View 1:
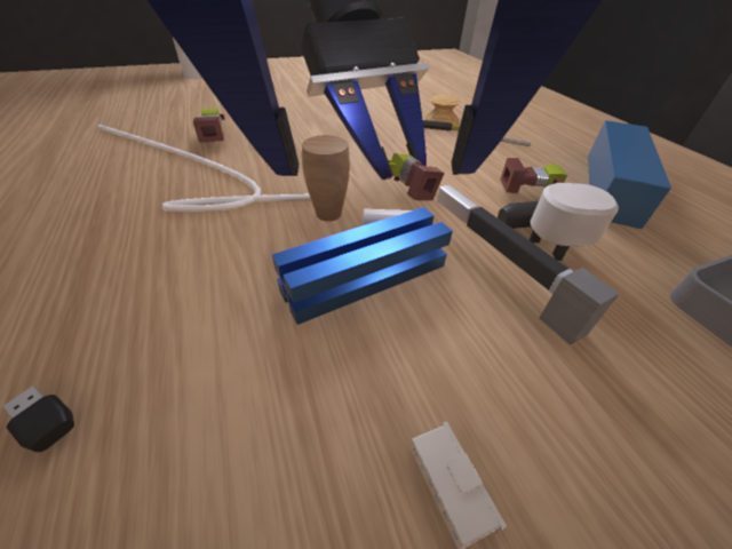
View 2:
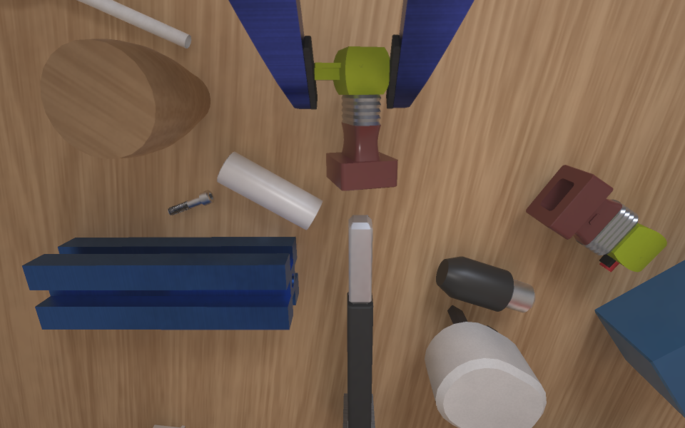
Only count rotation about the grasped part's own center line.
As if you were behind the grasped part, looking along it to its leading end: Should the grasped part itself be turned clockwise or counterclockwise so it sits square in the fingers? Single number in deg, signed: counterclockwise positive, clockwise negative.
-17
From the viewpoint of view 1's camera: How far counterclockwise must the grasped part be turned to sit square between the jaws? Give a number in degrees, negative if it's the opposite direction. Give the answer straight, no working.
17
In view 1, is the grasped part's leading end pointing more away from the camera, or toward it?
toward
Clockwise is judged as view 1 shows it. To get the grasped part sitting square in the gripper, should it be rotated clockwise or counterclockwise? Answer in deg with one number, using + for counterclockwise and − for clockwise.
17
